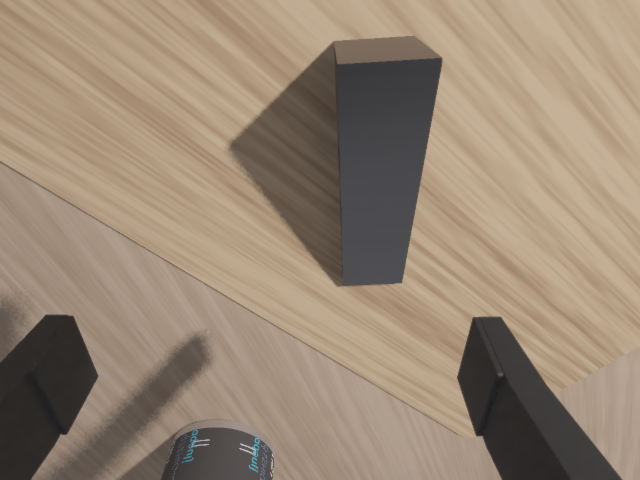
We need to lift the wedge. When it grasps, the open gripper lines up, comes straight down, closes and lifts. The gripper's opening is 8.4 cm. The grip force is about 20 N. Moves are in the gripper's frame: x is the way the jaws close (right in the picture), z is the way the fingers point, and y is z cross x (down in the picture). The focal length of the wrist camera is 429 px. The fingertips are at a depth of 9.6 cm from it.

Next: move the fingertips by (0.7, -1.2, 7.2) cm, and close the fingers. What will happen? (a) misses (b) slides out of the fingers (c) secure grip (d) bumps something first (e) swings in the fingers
c

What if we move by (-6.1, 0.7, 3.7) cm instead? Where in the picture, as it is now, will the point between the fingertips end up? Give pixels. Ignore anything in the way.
(89, 271)

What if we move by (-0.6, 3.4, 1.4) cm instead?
(264, 391)
